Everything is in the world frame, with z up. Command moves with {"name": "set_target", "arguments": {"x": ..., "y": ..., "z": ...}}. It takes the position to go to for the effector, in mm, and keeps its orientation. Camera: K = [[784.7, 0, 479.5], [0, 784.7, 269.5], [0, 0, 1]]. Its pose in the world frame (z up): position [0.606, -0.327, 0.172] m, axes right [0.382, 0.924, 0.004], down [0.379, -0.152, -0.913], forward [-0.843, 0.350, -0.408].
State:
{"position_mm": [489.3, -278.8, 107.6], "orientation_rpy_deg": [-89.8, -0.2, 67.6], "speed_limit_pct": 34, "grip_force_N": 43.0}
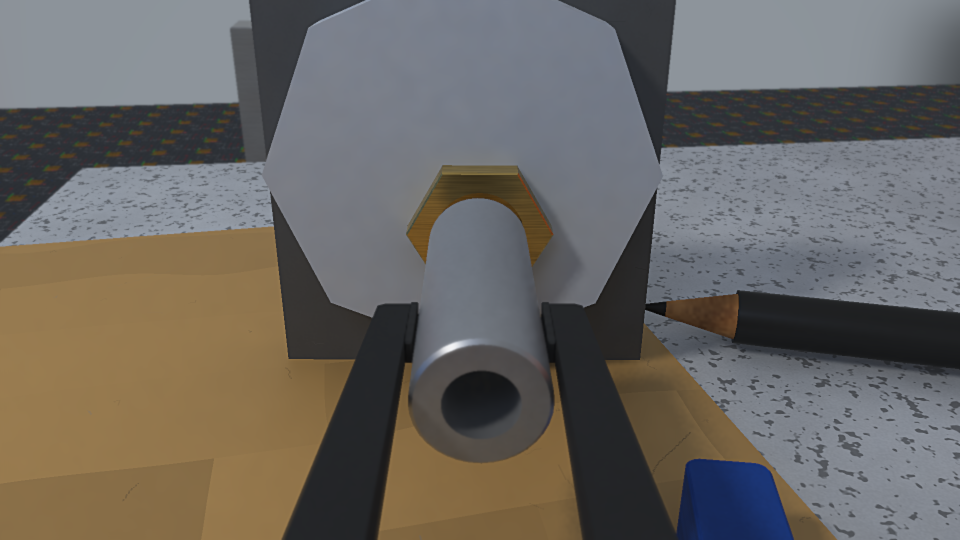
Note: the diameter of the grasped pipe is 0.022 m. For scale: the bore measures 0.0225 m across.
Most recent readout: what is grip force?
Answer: 43.0 N
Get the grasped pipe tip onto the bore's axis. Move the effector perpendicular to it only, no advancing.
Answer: {"name": "set_target", "arguments": {"x": 489.5, "y": -278.4, "z": 101.2}}
